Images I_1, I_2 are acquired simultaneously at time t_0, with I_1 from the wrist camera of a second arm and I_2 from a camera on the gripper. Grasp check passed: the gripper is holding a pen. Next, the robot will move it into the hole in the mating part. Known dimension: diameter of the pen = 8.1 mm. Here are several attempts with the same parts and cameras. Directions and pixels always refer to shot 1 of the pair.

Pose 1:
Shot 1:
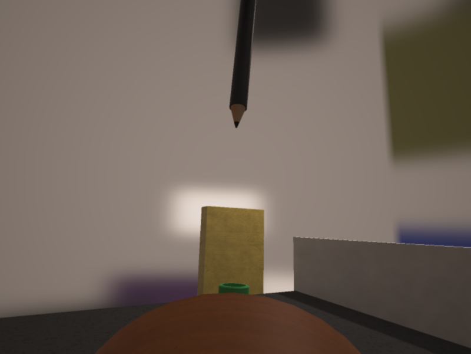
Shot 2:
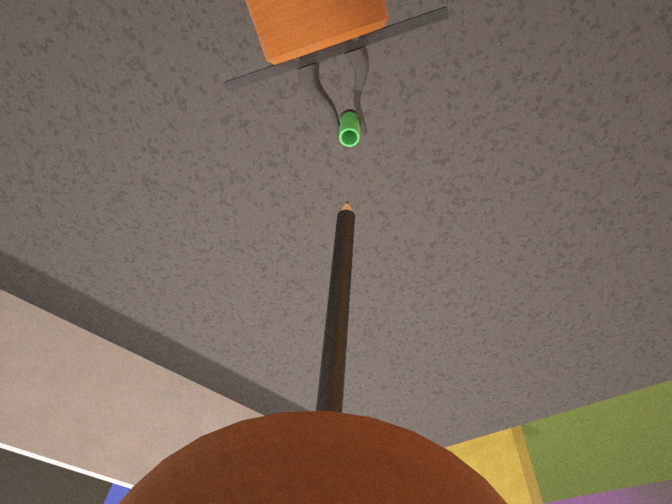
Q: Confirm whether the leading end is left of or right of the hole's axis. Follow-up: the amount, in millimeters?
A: 1.2 mm left
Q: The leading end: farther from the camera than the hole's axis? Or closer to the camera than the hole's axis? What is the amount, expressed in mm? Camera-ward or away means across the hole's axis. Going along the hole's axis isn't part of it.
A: 2.7 mm closer
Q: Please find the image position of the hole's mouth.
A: [234, 284]
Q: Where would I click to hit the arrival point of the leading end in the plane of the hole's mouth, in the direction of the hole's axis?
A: [230, 285]
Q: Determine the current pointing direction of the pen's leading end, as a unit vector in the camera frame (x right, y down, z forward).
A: [-0.09, 0.95, -0.29]

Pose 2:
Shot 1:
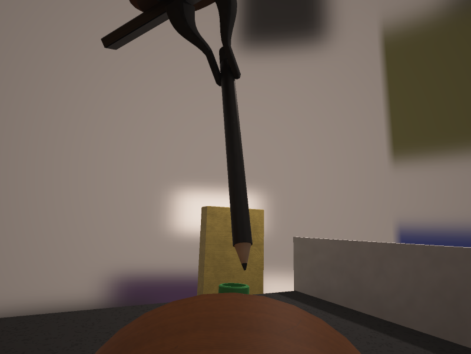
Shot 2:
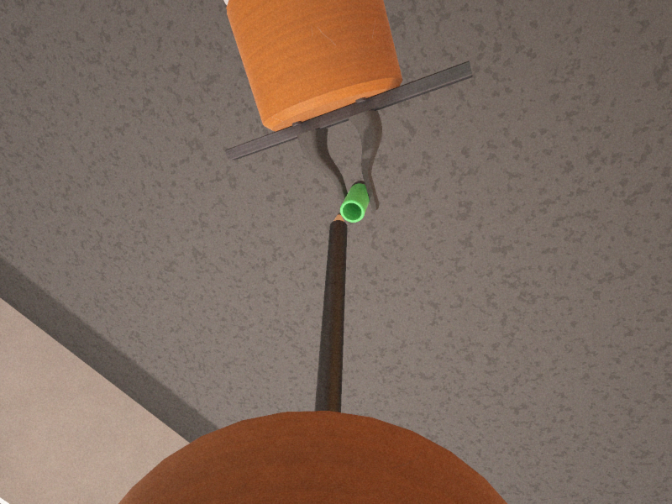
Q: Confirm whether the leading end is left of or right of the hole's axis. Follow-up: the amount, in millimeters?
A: 4.1 mm right
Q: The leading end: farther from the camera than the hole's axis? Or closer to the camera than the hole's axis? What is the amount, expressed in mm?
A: 3.1 mm closer
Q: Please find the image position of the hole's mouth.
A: [234, 284]
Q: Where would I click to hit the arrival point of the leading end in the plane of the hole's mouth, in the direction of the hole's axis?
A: [244, 286]
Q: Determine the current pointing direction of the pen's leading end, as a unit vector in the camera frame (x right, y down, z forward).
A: [0.08, 0.87, -0.48]

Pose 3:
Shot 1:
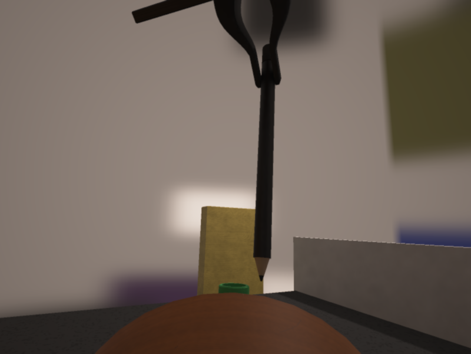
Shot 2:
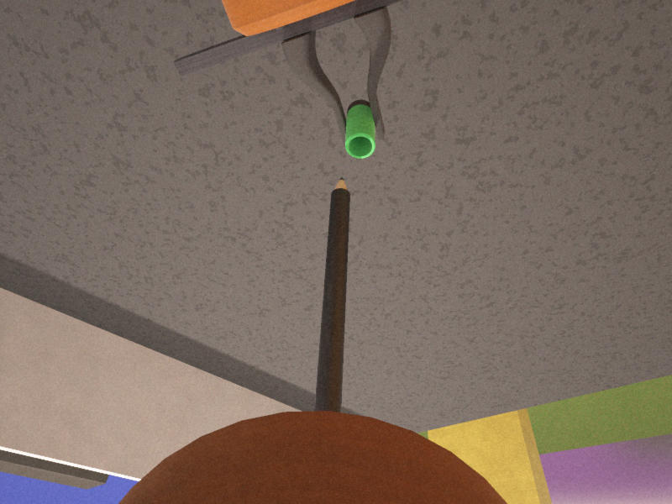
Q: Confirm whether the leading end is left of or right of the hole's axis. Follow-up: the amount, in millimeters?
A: 11.2 mm right
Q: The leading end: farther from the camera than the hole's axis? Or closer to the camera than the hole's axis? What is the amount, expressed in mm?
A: 13.5 mm farther
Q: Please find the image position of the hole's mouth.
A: [234, 284]
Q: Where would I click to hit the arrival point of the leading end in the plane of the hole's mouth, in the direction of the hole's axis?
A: [261, 281]
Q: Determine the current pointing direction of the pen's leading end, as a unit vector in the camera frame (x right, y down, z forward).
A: [-0.07, 0.94, -0.33]

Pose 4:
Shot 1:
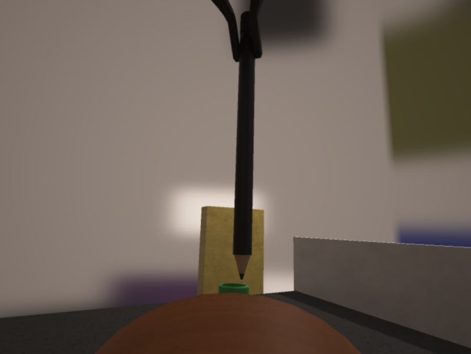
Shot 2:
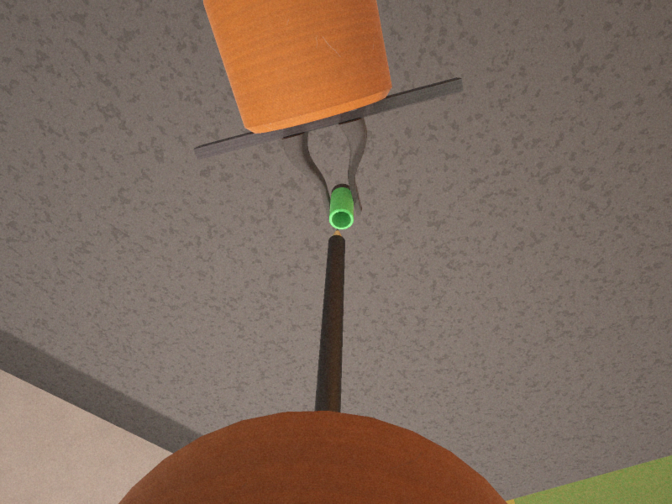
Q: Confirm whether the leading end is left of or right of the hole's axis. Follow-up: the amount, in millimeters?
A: 3.0 mm right
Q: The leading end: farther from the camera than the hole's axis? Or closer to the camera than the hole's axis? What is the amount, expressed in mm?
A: 4.3 mm farther
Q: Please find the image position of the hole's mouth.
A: [234, 284]
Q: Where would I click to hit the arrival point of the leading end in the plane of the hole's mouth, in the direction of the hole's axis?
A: [241, 283]
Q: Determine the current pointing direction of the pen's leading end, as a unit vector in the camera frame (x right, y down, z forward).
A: [-0.03, 0.97, -0.24]

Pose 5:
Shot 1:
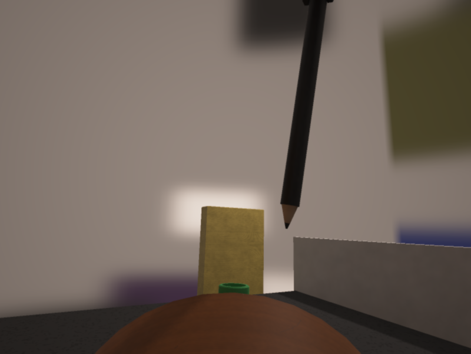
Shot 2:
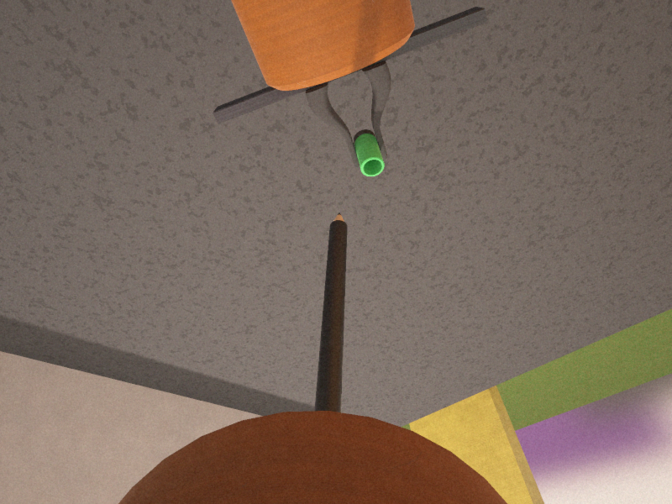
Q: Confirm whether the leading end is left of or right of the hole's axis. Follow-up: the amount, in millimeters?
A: 21.0 mm right
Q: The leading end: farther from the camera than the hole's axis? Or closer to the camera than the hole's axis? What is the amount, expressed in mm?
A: 3.6 mm farther
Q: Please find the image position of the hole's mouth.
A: [234, 284]
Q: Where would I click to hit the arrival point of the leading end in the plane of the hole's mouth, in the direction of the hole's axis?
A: [287, 286]
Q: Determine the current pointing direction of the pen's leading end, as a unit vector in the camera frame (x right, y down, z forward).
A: [-0.16, 0.98, -0.11]
